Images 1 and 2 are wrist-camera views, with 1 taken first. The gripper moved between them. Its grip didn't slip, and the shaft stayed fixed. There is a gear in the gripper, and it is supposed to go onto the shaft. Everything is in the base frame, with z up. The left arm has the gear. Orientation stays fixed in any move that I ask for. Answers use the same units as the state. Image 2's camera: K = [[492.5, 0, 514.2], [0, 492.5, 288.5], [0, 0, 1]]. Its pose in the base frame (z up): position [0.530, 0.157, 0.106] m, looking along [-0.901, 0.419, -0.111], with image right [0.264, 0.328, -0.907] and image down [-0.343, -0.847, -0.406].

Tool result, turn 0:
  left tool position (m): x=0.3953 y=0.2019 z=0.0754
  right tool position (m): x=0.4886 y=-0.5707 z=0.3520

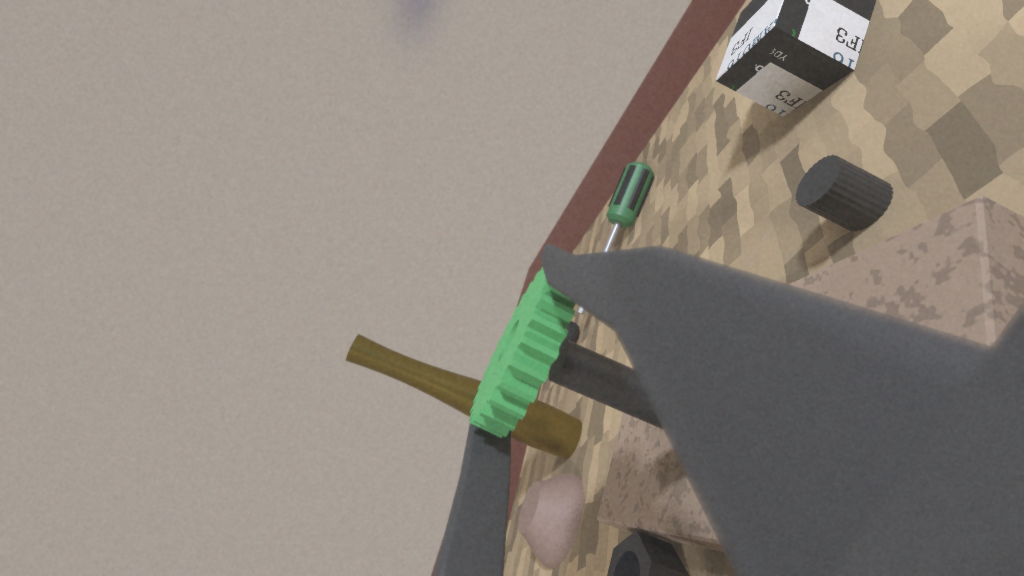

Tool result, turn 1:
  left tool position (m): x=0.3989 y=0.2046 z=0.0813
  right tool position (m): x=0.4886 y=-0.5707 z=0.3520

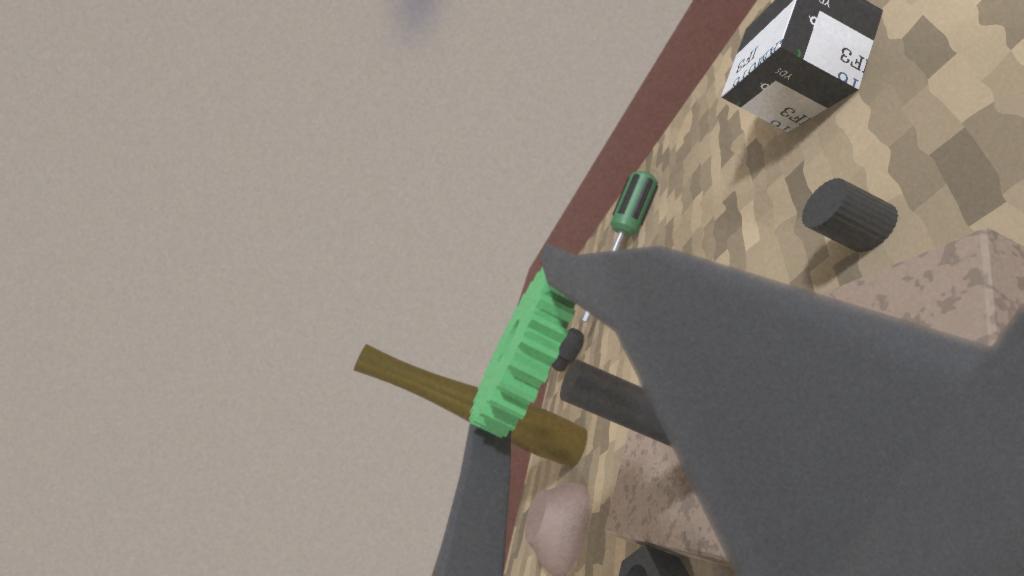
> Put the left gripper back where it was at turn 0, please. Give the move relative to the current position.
x=-0.0036 y=-0.0027 z=-0.0059
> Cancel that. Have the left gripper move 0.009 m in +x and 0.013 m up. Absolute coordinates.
x=0.4079 y=0.2046 z=0.0943
